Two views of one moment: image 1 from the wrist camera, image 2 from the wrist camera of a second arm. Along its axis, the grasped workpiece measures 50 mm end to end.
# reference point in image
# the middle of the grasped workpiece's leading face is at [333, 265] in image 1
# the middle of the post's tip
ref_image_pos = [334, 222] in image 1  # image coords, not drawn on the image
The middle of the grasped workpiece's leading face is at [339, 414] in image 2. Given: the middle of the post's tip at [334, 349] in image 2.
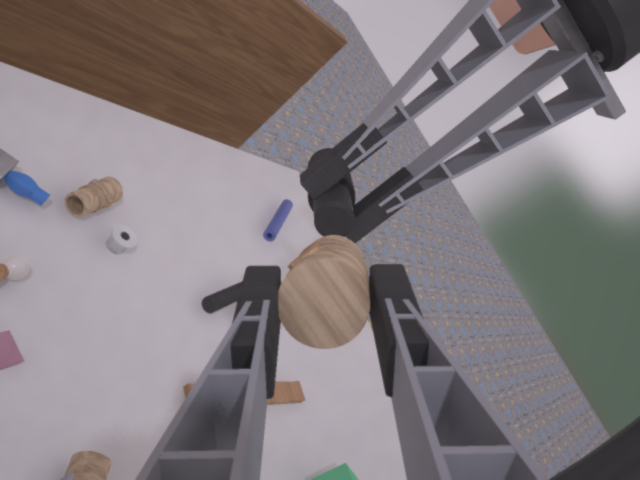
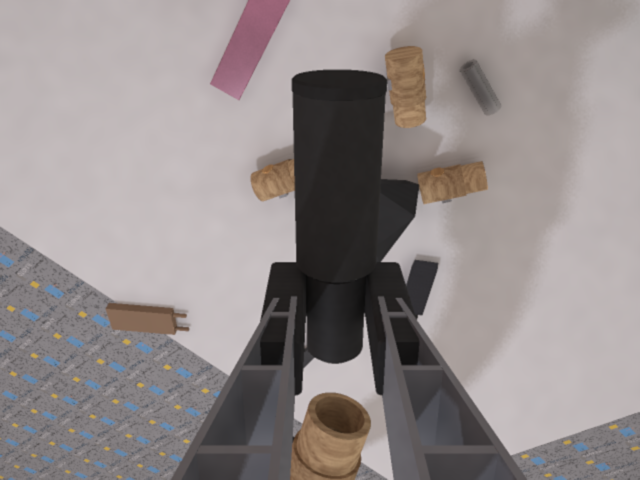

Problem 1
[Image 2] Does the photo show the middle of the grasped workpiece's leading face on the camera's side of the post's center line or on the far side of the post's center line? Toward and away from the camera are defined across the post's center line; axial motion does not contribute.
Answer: far side

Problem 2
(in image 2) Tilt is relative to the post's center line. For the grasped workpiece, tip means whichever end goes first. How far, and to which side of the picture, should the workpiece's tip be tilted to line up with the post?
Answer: 14° to the left

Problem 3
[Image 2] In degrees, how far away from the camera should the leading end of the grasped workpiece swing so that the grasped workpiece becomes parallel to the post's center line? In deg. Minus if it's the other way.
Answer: -5

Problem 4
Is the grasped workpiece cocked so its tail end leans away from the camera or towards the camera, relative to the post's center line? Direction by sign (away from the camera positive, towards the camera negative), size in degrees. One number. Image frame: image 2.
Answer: -5
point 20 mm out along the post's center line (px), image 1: [337, 241]
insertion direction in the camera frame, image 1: [-0.02, -0.39, 0.92]
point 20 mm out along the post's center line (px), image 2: [333, 398]
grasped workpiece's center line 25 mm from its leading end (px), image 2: [321, 467]
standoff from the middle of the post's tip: 31 mm
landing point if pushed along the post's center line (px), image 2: [341, 340]
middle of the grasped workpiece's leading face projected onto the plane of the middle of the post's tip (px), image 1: [330, 232]

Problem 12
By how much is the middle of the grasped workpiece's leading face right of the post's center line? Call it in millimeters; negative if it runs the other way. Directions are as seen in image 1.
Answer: -2

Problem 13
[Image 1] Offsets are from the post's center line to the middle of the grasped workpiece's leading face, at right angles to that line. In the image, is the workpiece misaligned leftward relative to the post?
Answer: Yes
